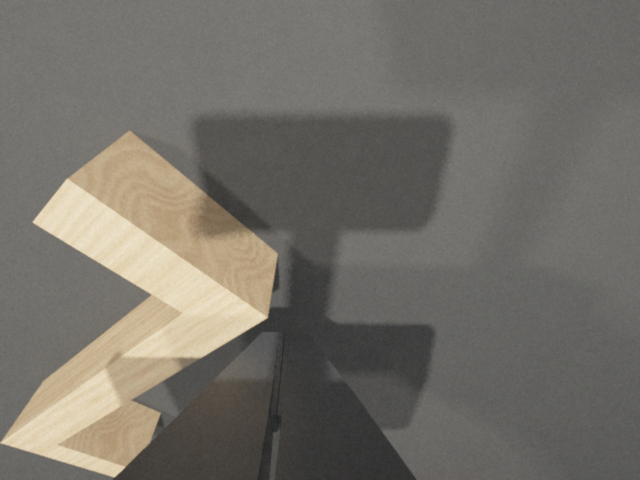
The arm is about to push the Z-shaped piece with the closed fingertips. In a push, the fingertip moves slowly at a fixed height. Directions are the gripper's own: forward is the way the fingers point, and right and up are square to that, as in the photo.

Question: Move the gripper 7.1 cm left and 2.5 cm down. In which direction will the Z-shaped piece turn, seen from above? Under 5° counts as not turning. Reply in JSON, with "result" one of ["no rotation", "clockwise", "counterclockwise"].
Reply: {"result": "counterclockwise"}
